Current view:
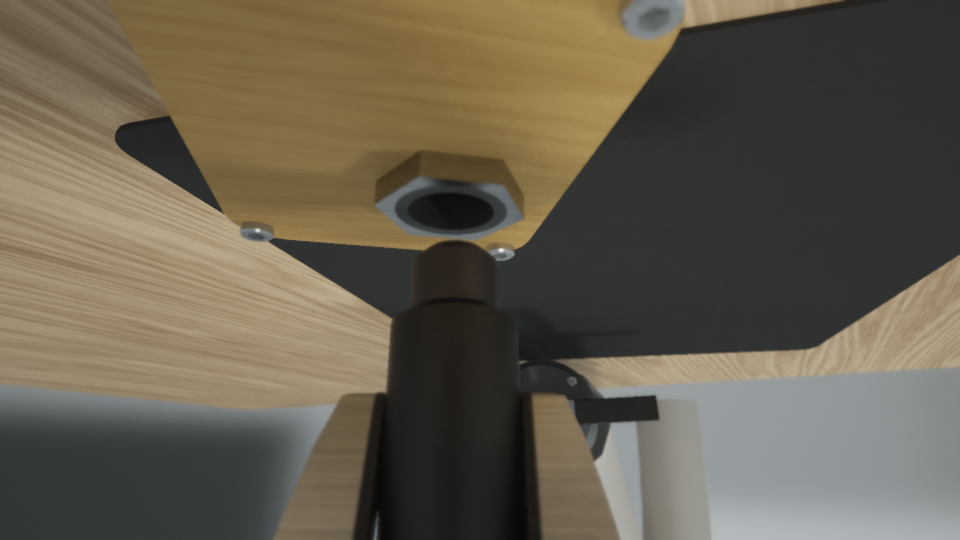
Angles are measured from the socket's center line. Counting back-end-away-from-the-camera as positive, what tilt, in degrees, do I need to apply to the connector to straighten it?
6 degrees

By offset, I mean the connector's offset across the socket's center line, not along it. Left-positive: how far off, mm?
-1 mm

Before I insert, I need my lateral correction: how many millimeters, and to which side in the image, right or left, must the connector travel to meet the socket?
1 mm, left

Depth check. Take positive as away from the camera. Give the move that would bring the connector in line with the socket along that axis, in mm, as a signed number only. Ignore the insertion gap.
-2
